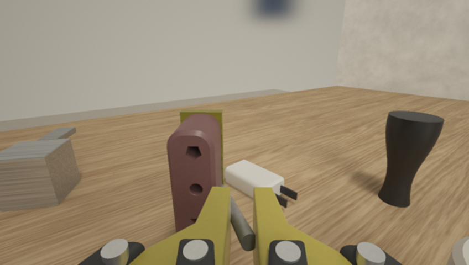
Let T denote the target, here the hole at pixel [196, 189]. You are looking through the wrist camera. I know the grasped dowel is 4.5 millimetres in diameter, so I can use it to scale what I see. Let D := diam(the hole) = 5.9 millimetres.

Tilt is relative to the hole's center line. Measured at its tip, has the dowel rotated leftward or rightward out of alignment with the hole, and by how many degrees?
Leftward, 10°

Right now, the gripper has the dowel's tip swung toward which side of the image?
Left

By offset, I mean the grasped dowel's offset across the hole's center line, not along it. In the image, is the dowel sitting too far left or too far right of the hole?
Right

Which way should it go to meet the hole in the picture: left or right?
Left

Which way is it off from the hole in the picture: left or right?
Right

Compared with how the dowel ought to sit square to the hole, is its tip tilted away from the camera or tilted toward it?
Away from the camera

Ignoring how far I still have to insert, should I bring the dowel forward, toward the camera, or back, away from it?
I should bring it back.

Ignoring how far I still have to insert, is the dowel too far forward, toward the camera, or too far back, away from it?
It's too far forward.

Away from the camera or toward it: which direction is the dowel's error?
Toward the camera.
